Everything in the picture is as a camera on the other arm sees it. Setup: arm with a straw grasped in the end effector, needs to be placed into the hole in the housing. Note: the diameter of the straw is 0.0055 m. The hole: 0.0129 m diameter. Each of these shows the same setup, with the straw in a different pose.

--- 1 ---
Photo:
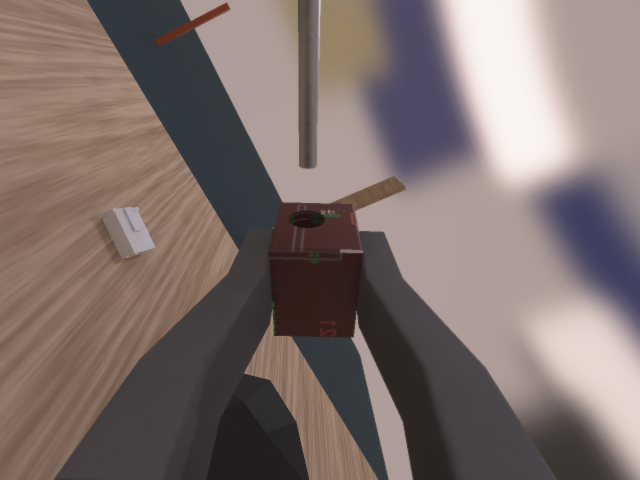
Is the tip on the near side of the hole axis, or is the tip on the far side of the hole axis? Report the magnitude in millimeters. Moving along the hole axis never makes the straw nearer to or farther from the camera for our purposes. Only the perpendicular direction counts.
Near side, 2 mm

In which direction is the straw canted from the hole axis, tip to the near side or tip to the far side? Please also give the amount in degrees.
0°

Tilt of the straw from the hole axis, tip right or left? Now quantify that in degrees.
0°

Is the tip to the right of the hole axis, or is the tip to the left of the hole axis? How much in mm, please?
0 mm

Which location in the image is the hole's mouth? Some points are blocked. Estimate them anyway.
(306, 218)

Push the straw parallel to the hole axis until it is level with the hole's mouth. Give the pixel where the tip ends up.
(307, 221)

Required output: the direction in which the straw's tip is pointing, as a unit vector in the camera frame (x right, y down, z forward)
[-0.03, 0.86, 0.52]

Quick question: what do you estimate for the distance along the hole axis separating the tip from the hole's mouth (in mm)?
20 mm

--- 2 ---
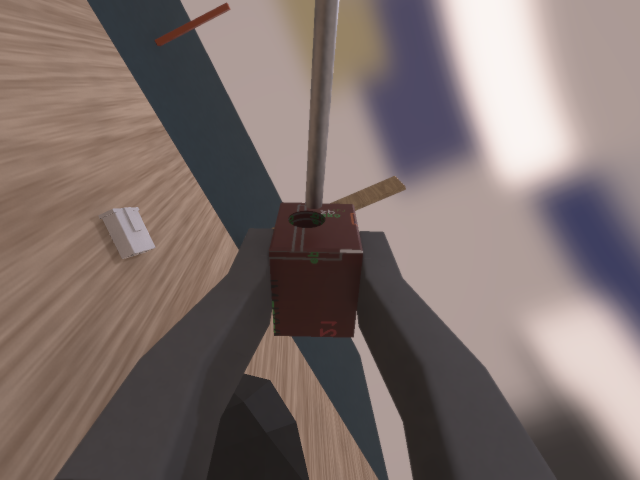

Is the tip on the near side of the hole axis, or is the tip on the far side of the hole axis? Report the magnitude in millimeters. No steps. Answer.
Near side, 4 mm

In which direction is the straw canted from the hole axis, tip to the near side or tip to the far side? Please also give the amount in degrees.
Far side, 6°

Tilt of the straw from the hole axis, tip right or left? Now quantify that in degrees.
Left, 2°

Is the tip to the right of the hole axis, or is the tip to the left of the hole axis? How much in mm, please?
Right, 2 mm

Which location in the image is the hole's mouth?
(306, 218)

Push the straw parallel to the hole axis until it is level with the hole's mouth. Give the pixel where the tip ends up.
(313, 224)

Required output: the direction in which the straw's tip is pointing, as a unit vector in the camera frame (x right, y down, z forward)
[-0.07, 0.80, 0.60]

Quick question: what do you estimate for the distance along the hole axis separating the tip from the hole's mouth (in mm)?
7 mm

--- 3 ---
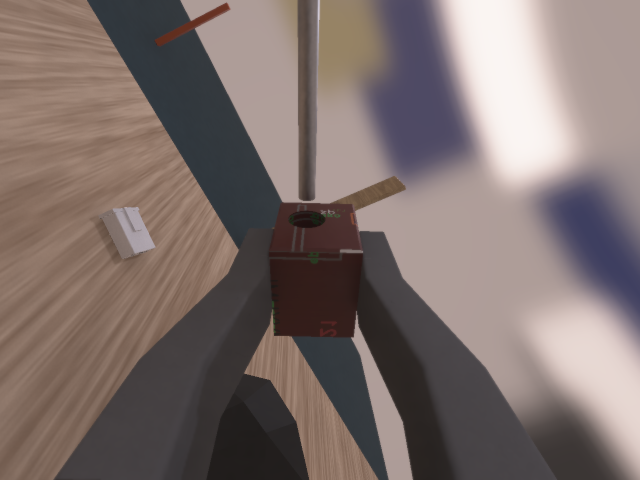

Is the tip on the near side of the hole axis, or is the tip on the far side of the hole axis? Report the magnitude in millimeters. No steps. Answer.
0 mm

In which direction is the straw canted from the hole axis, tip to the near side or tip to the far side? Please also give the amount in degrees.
0°

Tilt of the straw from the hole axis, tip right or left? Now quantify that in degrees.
0°

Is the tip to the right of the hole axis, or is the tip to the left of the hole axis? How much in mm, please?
0 mm

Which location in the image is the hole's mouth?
(306, 218)

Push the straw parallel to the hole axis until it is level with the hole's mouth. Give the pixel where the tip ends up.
(306, 218)

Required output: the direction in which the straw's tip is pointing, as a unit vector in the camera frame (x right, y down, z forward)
[-0.03, 0.86, 0.52]

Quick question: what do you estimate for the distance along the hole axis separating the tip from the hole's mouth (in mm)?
8 mm

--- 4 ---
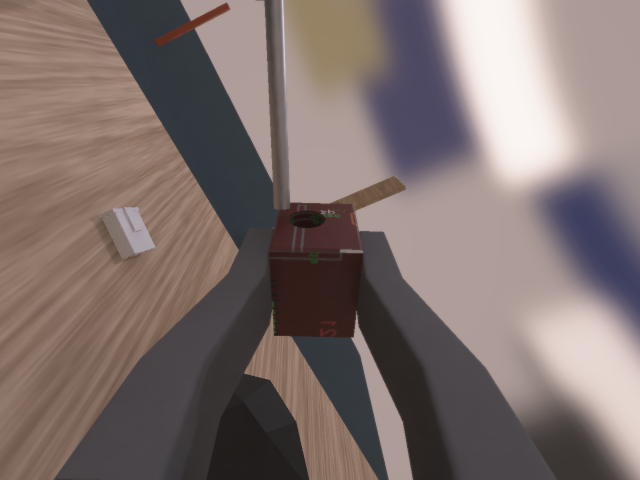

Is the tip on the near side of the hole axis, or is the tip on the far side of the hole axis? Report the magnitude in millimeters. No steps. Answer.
Far side, 1 mm

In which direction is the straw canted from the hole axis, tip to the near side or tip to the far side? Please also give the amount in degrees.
Near side, 17°

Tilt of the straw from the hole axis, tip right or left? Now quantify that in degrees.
Right, 1°

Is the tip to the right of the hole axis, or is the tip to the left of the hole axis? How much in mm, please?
Left, 8 mm

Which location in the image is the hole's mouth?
(306, 218)

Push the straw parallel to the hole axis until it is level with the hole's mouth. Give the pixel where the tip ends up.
(282, 217)

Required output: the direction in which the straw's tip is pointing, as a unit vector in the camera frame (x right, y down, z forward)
[0.01, 0.97, 0.24]

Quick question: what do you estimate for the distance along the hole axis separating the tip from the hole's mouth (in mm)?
4 mm

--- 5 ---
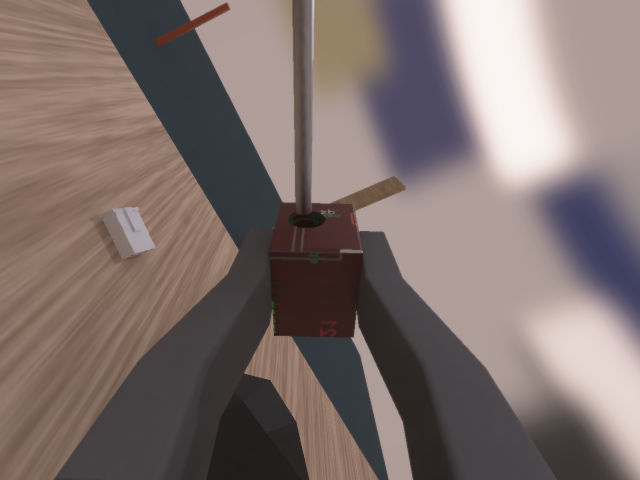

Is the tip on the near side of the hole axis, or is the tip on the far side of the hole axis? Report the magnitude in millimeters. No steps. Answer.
Far side, 2 mm

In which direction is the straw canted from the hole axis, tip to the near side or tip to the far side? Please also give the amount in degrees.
0°

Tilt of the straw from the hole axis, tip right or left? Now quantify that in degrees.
0°

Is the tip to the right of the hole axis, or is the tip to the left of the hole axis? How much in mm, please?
Left, 1 mm

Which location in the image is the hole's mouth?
(306, 218)

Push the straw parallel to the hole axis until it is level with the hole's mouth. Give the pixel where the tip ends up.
(303, 216)

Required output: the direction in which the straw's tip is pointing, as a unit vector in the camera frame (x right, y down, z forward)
[-0.02, 0.86, 0.51]

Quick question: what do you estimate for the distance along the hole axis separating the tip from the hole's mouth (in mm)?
2 mm

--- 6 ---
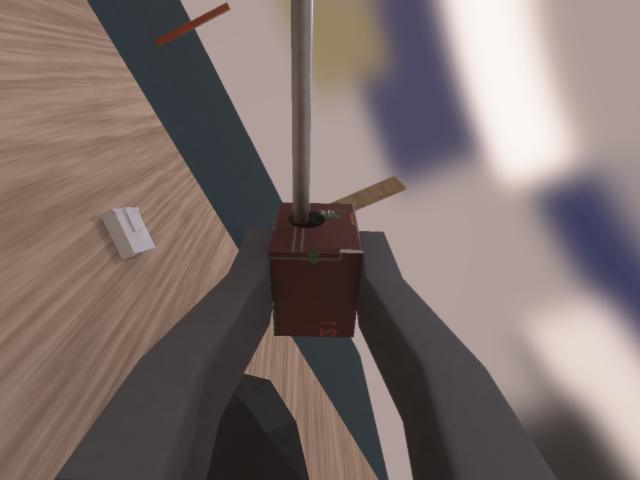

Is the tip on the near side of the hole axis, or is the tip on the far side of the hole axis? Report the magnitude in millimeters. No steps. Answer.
Near side, 1 mm

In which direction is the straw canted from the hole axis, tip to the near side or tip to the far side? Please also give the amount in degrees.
0°

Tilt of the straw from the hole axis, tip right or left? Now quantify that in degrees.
0°

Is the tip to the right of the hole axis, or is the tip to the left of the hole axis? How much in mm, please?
Left, 2 mm

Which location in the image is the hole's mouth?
(306, 218)

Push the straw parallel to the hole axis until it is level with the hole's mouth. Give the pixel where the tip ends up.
(300, 220)

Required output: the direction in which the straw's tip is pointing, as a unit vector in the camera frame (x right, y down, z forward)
[-0.03, 0.86, 0.51]

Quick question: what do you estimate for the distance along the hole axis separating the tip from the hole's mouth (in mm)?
0 mm

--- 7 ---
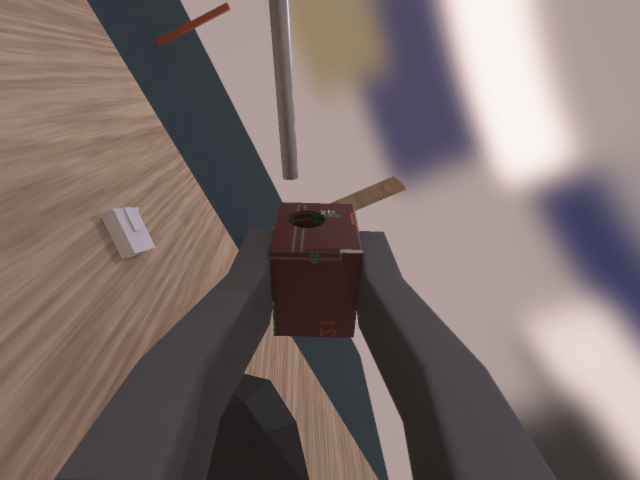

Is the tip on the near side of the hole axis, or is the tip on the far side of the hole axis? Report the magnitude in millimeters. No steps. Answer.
Far side, 12 mm

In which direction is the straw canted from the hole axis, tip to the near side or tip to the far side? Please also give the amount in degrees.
Near side, 2°

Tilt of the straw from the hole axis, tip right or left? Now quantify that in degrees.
Right, 3°

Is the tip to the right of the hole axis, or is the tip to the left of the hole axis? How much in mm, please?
Left, 6 mm

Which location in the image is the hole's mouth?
(306, 218)

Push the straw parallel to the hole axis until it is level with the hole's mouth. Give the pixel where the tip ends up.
(291, 203)

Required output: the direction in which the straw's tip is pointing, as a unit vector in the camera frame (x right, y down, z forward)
[0.02, 0.87, 0.48]

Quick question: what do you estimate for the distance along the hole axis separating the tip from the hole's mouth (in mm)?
10 mm

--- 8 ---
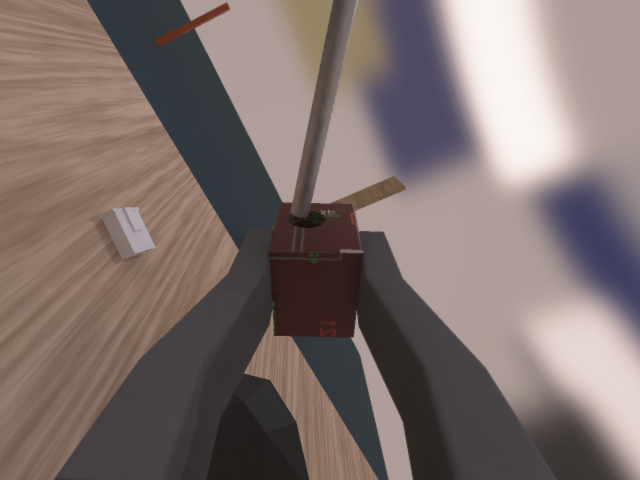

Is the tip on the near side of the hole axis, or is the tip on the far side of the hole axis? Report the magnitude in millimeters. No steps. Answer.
Near side, 12 mm

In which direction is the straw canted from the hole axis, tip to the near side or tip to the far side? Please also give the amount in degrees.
Near side, 2°

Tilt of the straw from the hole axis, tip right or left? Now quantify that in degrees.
Left, 11°

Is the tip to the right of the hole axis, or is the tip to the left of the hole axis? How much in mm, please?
Left, 2 mm

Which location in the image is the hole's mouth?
(306, 218)

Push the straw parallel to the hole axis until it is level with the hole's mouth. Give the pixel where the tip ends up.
(299, 235)

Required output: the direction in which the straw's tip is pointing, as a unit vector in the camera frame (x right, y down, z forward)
[-0.22, 0.86, 0.47]

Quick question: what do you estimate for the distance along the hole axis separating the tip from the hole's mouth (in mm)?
8 mm
